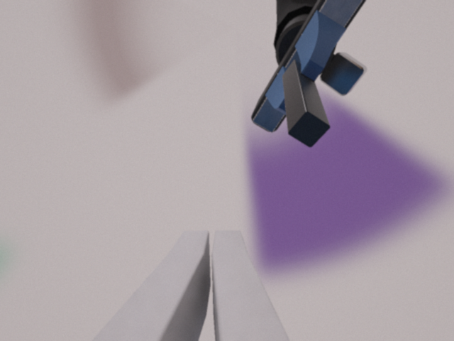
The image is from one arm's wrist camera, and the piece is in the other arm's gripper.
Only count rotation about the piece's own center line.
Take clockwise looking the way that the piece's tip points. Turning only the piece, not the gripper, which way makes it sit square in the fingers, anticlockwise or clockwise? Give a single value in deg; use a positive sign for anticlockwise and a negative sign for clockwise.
-5
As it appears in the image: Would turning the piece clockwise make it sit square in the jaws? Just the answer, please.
no
